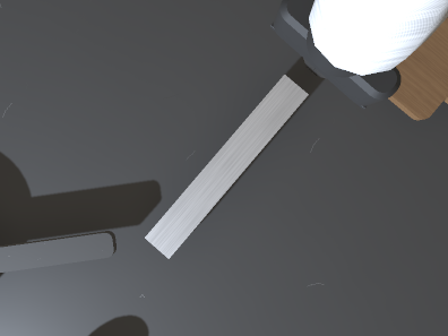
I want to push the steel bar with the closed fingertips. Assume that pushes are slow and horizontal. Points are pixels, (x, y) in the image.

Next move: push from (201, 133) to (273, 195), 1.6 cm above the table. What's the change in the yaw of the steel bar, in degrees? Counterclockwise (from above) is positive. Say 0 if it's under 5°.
-37
